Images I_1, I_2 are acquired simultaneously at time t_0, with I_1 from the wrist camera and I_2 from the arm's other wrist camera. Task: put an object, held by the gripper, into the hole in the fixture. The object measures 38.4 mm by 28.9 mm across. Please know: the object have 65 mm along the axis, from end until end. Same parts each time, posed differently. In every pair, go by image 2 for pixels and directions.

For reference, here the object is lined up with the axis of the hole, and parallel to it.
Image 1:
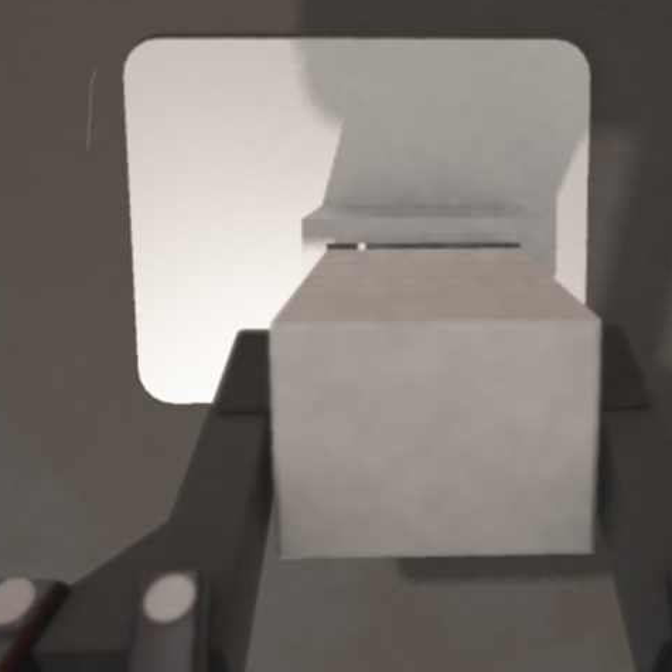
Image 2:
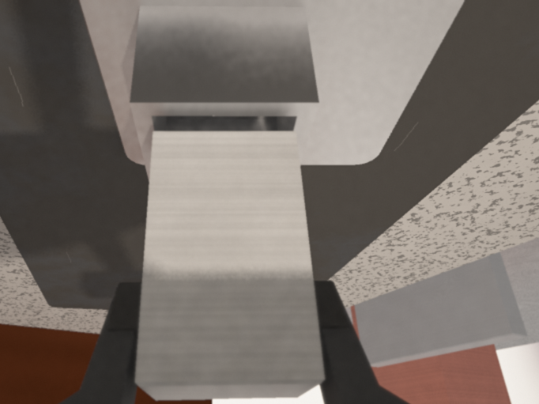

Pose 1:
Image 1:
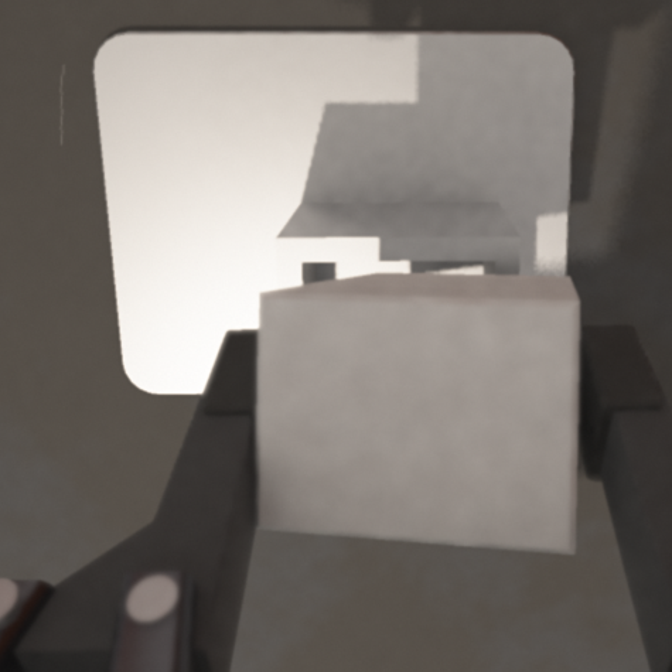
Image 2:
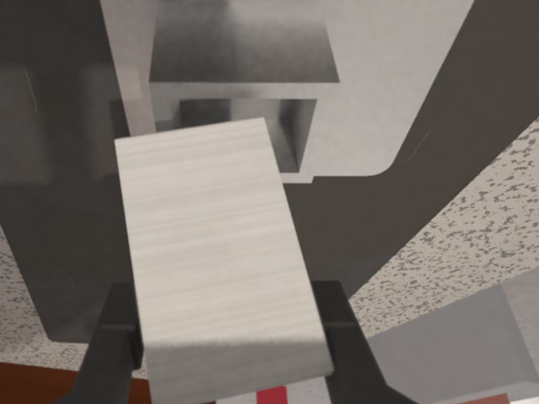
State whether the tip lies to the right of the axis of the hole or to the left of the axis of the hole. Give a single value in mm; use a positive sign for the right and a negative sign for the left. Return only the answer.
-14.5

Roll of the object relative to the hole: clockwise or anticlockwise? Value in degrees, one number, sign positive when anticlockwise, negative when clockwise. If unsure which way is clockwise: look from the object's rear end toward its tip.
0

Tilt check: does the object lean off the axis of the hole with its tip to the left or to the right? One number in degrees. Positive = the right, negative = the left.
-11

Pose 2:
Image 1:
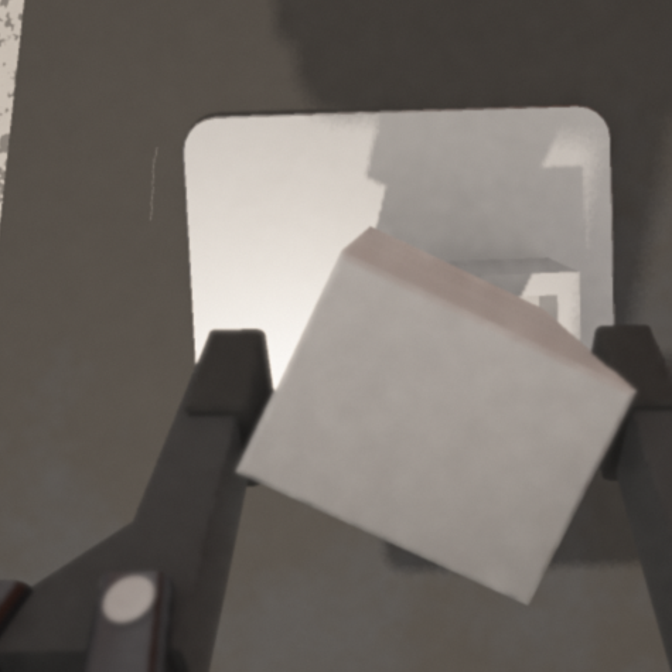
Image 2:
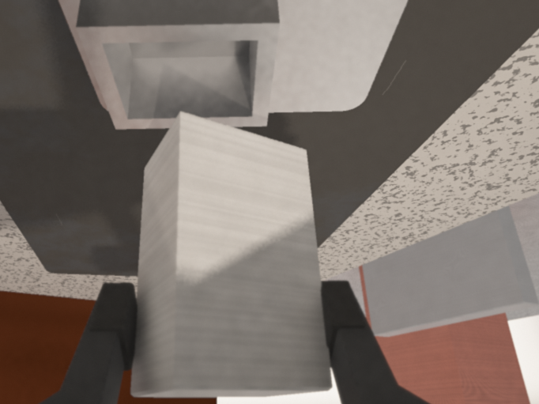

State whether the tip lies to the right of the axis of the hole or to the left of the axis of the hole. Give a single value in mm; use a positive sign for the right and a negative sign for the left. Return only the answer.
10.9

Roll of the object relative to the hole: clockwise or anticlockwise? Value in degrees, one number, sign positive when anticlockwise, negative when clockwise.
-28

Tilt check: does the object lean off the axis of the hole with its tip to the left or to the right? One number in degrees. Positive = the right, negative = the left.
0

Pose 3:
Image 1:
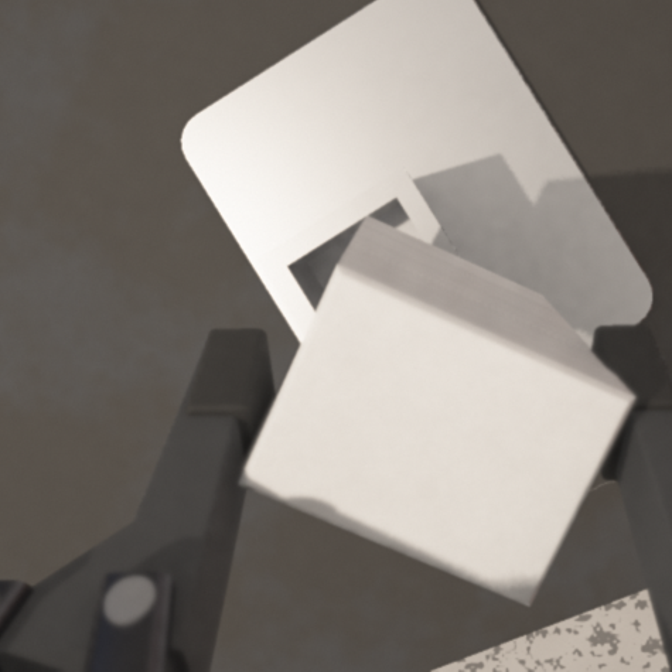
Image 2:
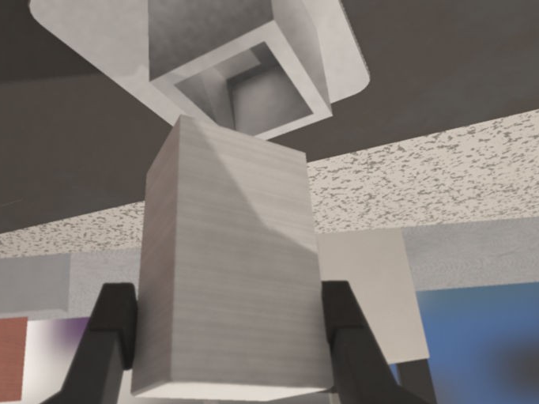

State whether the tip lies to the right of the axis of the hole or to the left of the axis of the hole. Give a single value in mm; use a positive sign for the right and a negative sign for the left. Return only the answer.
-9.4

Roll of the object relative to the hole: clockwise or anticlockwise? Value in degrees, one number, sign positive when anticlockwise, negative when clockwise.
33

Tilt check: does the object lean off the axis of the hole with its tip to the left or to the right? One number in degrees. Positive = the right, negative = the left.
3

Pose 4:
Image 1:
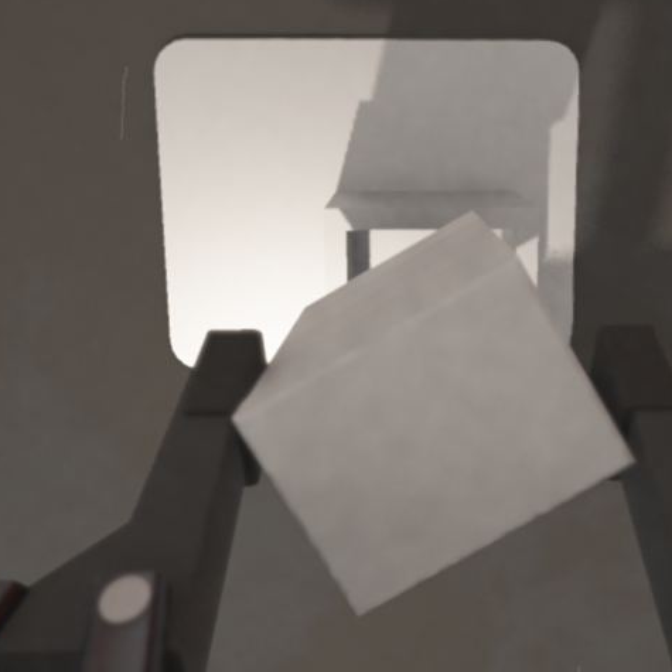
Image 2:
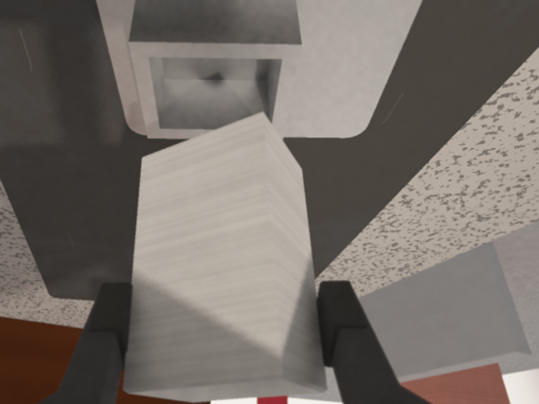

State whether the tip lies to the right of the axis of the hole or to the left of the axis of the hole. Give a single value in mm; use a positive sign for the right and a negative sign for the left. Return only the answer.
2.8

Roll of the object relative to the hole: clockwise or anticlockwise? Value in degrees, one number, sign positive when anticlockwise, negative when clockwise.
30

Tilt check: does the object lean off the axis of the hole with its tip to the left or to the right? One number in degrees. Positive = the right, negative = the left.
-1

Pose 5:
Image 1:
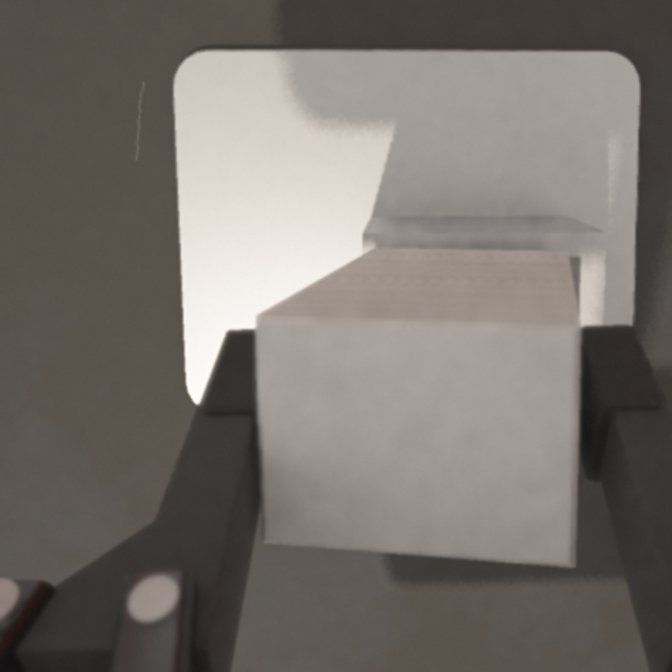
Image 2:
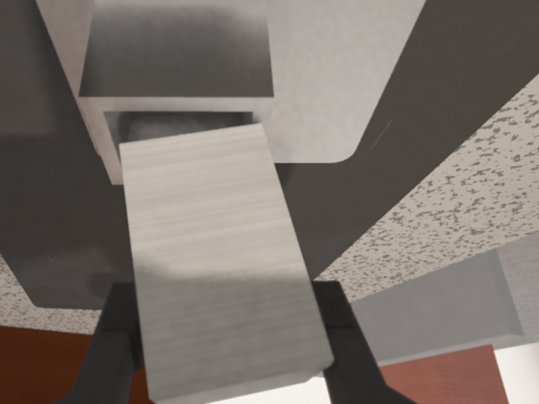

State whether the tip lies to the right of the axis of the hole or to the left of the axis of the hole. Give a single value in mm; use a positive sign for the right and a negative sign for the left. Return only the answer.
3.5

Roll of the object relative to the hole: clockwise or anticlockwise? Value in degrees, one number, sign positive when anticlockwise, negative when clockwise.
0

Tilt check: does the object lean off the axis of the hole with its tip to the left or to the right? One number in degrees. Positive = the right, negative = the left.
-10
